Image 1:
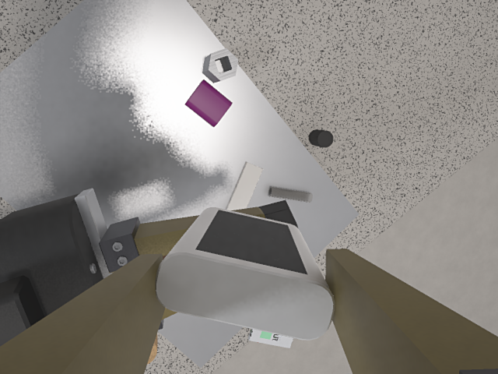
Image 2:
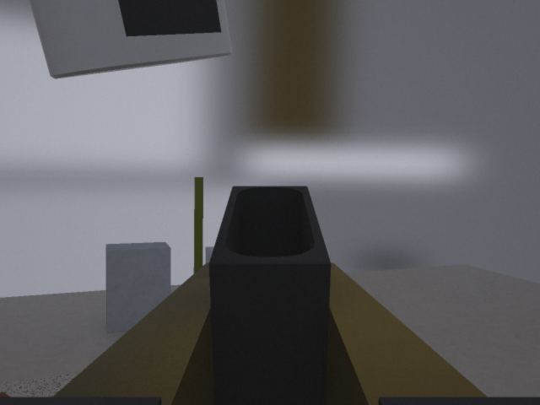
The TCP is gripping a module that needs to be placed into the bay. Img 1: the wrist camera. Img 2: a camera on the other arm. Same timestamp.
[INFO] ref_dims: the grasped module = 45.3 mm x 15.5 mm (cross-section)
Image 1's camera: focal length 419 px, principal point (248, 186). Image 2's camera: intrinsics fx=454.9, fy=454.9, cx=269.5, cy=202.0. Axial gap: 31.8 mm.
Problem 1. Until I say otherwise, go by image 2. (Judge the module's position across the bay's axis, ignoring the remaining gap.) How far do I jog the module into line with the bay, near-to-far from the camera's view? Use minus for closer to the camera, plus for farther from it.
-4.8 mm
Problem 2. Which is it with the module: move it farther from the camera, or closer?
Move it closer to the camera, 4.8 mm.
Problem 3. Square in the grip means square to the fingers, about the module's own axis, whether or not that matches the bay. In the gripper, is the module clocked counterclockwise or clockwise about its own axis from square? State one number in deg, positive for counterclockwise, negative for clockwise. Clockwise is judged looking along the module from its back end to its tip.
-14
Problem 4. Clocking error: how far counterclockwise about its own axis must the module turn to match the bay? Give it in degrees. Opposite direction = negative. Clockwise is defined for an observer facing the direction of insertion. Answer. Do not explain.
27
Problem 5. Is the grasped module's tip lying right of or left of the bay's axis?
left
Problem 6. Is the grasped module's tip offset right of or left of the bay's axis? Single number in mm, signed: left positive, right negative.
23.2
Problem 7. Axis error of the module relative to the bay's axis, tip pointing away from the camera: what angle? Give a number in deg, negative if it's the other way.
0
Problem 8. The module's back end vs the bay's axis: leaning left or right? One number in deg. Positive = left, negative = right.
8
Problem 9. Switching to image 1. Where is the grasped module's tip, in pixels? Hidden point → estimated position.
(249, 232)
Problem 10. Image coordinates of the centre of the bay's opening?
(254, 255)
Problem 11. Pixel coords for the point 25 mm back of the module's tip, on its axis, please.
(248, 246)
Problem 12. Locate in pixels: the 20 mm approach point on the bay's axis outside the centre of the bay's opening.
(256, 271)
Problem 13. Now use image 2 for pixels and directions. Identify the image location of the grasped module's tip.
(155, 65)
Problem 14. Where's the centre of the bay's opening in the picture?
(269, 214)
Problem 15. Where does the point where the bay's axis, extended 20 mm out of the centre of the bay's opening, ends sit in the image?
(269, 124)
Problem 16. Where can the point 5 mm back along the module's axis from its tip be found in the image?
(150, 39)
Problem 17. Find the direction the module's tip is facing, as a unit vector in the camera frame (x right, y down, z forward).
[0.14, 0.94, 0.31]
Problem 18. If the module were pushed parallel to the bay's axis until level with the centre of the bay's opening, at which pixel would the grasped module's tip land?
(165, 211)
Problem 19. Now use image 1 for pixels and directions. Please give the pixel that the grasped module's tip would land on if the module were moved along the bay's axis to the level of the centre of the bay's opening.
(247, 212)
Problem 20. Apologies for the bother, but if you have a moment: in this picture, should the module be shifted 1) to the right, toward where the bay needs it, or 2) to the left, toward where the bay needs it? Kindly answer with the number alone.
1
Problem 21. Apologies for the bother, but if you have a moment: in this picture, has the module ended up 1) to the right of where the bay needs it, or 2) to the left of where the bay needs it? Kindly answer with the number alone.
2
